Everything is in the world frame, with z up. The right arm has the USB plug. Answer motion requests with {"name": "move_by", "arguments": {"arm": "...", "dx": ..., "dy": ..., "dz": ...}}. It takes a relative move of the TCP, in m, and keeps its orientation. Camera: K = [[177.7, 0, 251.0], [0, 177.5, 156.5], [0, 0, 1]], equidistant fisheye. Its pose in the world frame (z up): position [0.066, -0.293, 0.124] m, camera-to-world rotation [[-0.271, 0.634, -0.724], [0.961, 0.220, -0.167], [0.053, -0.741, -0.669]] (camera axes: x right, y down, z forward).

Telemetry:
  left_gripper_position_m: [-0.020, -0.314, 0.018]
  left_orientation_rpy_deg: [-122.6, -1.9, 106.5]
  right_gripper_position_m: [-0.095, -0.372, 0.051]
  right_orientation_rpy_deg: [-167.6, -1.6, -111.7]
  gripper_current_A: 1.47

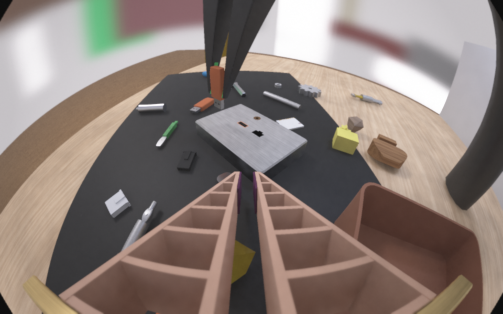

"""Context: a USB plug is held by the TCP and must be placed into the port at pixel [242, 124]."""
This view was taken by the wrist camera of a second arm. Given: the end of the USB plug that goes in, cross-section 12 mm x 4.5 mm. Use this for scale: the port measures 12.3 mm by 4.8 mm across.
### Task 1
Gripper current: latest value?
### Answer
1.47 A
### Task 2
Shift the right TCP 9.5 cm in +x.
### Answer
{"name": "move_by", "arguments": {"arm": "right", "dx": 0.095, "dy": 0.000, "dz": 0.000}}
